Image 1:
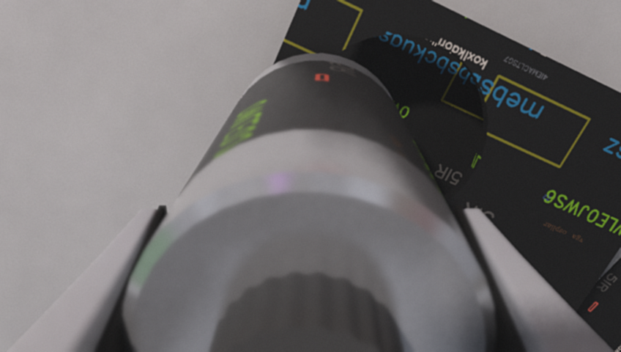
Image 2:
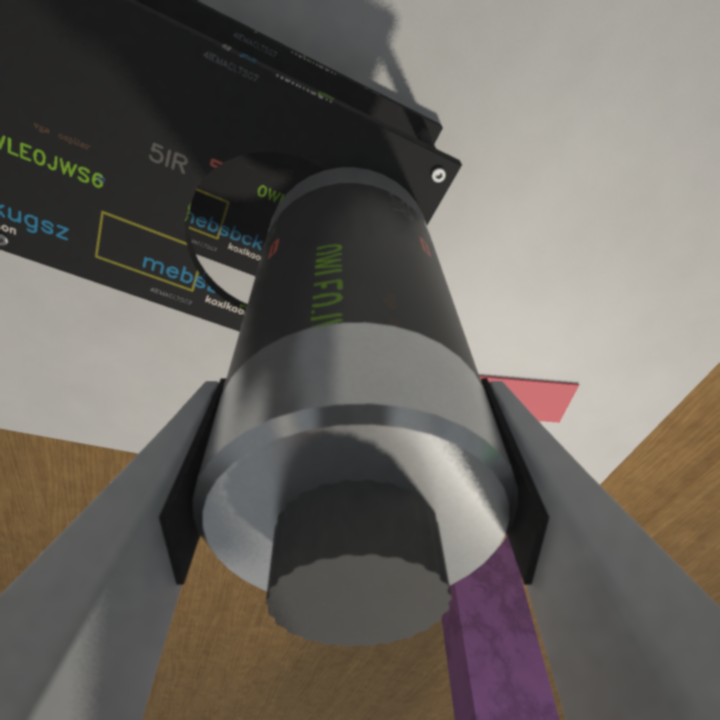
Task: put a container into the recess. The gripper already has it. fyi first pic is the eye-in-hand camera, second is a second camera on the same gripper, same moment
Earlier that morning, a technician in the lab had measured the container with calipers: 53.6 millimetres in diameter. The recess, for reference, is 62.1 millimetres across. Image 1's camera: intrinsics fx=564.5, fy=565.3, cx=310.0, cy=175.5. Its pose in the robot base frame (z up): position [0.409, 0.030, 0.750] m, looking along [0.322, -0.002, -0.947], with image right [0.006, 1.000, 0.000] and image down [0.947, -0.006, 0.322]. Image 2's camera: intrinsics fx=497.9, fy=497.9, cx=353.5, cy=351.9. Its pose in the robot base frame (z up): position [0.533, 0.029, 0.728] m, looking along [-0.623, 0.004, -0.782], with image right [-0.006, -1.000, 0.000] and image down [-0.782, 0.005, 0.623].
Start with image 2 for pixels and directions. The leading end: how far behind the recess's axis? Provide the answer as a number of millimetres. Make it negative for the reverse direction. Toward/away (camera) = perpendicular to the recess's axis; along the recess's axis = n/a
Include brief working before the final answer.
Image 2: leading end at [348, 246], recess at [276, 244]
Image 1: leading end at [316, 136], recess at [392, 132]
Let g be the gap along the axis, d the offset away from image 2's camera, and s the offset to the right in image 2
s ≈ 24.0 mm
In image 2 it looks -6.5 mm out along the axis: 0.46 g + 0.88 d - 0.13 s = -6.5
In image 1 it looks -10.5 mm out along the axis: 0.28 g - 0.73 d - 0.62 s = -10.5
Solving: g = 2.4 mm, d = -5.1 mm
Answer: -5.1

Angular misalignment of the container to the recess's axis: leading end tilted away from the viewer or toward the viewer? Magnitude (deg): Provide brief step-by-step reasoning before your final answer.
If it were straight, the container would be seen about 27° from end-on
It's seen about 25° from end-on
Its back end leans 27 - 25 = 2° toward the viewer, so its leading end points away from the viewer
Answer: 2 deg away

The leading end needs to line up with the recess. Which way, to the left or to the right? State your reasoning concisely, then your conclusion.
Leading end at [348, 246], recess at [276, 244]
Gap along the axis ≈ 2.6 mm
Pushed straight in, it lands at [348, 242]
Its miss has a component of 70.5 px to the right
Scale that way ≈ 2.93 px/mm
Offset = 70.5 / 2.93 = 24.1 mm
Answer: left
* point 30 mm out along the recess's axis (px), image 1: [407, 159]
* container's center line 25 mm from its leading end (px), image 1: [315, 162]
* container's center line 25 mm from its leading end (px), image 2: [349, 282]
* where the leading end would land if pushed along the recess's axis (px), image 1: [316, 134]
